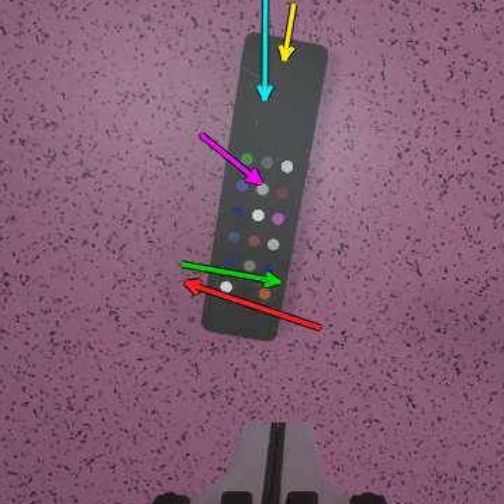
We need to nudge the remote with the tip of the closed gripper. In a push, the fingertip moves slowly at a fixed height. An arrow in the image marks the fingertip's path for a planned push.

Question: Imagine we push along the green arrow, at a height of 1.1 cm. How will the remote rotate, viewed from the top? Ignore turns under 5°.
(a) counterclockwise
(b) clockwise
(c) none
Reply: a
